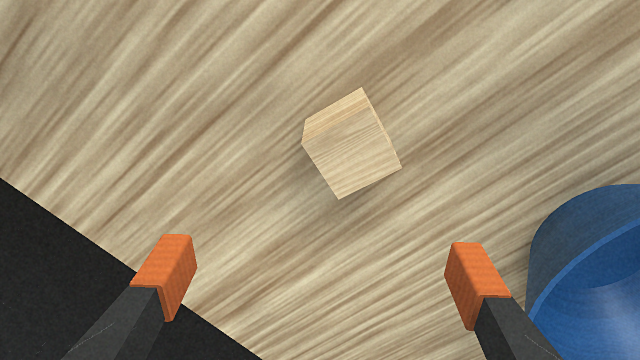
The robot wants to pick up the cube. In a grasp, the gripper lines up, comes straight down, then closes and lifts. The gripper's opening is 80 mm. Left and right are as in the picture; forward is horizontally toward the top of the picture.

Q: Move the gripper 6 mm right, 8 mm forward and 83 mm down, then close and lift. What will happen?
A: It's held firmly, and lifts cleanly.

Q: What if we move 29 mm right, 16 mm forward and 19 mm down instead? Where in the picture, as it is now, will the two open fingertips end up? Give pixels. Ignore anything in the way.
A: (288, 180) and (523, 186)

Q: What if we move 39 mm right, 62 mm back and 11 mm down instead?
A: (319, 350) and (506, 356)

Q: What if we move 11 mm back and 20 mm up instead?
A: (178, 327) and (461, 335)

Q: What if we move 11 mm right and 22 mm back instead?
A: (236, 302) and (467, 308)
